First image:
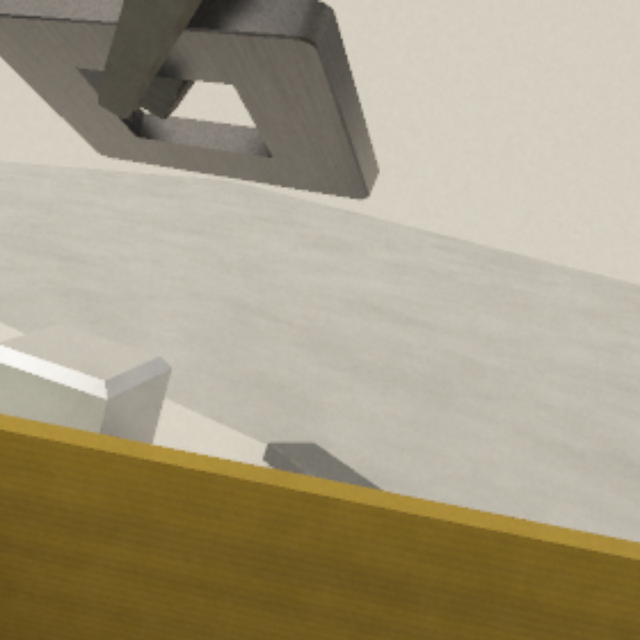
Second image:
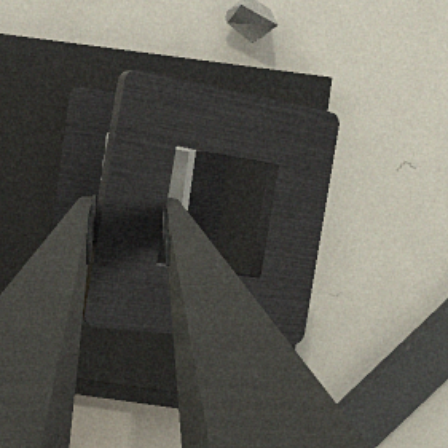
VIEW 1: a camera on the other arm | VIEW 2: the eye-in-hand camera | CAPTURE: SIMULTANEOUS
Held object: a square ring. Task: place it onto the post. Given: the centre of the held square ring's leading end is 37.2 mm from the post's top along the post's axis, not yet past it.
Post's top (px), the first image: (79, 350)
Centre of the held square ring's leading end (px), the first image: (177, 114)
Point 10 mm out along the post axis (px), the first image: (90, 292)
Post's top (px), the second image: (145, 184)
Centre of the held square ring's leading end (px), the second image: (210, 211)
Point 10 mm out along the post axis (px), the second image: (147, 186)
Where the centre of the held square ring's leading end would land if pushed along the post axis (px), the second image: (194, 199)
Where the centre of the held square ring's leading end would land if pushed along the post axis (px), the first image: (127, 340)
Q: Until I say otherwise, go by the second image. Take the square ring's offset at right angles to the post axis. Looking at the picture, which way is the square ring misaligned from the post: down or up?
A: Down
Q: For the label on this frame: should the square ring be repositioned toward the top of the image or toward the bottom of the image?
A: Top
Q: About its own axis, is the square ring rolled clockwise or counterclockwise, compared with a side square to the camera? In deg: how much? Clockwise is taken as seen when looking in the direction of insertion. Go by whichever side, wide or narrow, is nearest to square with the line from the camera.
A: 5° counterclockwise
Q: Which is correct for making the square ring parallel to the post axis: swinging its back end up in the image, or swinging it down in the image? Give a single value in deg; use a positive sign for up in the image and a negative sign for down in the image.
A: 2
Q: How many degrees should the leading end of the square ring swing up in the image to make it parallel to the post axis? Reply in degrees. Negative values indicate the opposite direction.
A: -2
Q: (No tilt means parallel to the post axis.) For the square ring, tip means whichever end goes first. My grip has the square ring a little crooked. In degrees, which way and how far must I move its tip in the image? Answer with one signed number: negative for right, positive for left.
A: -21°
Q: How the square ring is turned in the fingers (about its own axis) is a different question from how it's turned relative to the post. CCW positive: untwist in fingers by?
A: +10°
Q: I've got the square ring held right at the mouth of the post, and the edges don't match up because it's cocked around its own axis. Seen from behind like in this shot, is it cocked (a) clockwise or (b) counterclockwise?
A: a
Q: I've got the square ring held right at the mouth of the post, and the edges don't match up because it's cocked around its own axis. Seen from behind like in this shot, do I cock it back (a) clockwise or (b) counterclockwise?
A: b
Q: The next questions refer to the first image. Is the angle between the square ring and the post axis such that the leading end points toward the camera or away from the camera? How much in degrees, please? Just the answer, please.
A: 19° toward
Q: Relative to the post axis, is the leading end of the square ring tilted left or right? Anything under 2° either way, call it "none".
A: Left
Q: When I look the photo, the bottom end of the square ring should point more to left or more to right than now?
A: right
